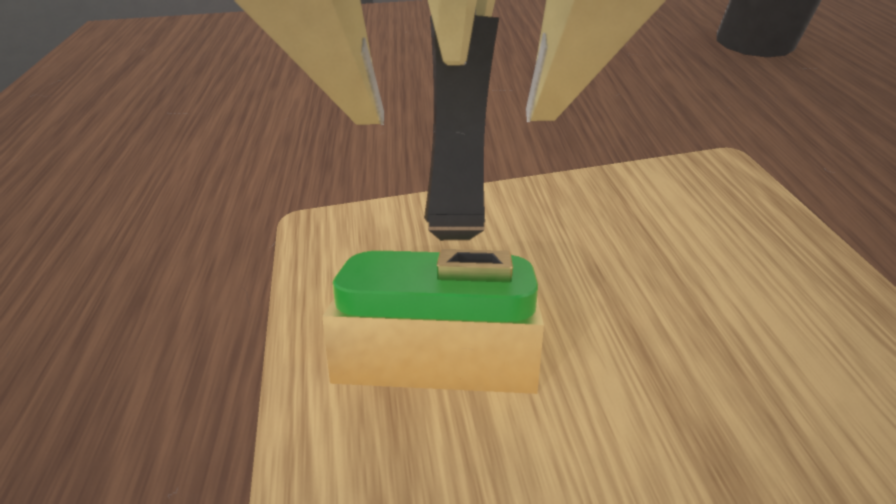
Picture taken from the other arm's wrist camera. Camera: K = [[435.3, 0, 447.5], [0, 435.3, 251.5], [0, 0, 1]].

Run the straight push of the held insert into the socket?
Not yet. Tilt the held insert's back end 2 degrees to the left and 6 degrees nearer to the camera, pivoting on its tip. Twist it 14 degrees clockwise, as seen from its back end. Move the held insert 0.9 cm to the right and 0.8 cm further from the camera. Then guide it straight in.
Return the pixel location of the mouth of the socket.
(474,257)
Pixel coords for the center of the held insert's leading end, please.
(453,238)
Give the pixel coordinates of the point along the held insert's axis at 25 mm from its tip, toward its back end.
(456,172)
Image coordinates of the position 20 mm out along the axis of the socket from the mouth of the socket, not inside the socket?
(476,210)
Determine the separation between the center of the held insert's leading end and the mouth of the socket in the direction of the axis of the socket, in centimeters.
1.1
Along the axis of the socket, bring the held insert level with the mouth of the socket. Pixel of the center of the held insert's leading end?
(453,264)
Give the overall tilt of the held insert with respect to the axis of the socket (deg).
7
